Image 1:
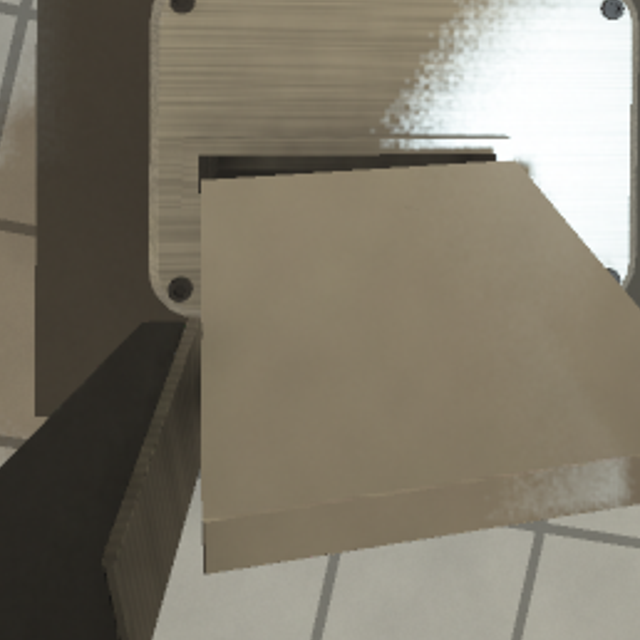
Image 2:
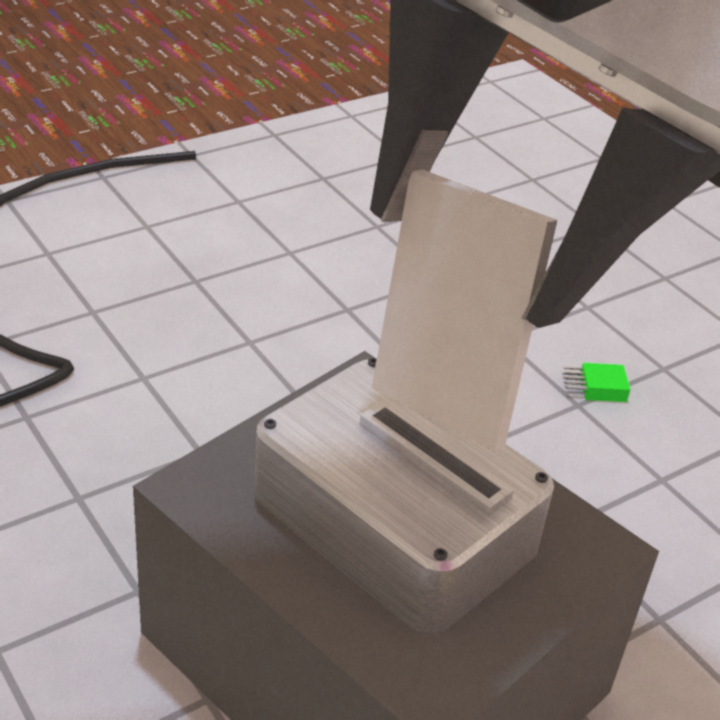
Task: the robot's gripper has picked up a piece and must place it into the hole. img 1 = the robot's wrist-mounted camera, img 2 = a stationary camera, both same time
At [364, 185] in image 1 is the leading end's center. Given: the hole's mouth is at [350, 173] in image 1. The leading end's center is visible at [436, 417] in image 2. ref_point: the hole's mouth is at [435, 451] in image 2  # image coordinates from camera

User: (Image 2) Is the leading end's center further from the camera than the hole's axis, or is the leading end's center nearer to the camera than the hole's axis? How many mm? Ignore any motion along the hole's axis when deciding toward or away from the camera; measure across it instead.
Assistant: 1 mm further
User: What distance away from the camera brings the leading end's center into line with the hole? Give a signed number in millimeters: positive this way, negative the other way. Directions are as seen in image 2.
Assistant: -1
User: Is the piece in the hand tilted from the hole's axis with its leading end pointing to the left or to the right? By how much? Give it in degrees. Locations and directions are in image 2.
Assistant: 2° left
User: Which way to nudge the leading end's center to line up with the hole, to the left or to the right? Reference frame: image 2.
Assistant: right
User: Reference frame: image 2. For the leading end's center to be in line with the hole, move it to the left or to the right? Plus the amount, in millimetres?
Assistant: 1 mm right
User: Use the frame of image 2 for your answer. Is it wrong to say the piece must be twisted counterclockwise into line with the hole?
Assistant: Yes
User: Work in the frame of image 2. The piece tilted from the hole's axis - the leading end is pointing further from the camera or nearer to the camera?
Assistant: nearer
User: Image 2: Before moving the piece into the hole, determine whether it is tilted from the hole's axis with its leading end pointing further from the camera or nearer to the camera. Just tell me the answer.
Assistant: nearer
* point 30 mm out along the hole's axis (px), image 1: [354, 202]
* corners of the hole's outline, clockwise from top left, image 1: [198, 155], [496, 153], [496, 190], [198, 193]
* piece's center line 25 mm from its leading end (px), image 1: [394, 259]
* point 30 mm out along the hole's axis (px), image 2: [447, 378]
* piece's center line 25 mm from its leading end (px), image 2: [451, 343]
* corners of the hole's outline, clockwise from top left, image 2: [372, 415], [385, 406], [501, 489], [488, 498]
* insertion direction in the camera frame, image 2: [-0.08, 0.77, 0.63]
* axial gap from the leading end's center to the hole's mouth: 13 mm
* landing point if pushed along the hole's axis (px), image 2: [431, 447]
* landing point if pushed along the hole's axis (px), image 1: [361, 174]
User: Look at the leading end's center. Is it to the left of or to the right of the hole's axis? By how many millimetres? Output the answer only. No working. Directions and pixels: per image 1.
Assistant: 2 mm right
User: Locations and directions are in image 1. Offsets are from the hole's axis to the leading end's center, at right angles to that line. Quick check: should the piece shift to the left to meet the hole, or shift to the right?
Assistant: It should shift to the left.
